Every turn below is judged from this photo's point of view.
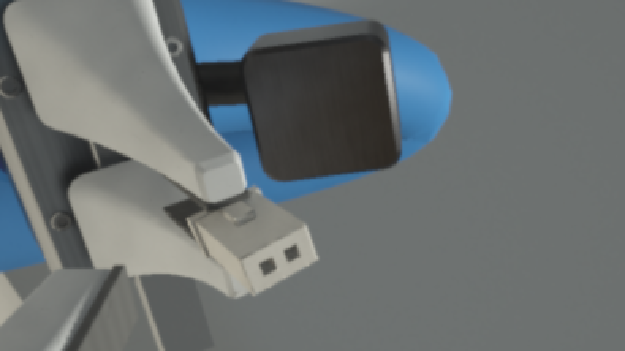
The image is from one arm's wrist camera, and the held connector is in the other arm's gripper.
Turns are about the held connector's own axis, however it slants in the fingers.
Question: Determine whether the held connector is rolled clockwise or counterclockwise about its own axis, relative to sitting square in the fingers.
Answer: counterclockwise

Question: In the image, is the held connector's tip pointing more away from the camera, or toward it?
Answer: toward
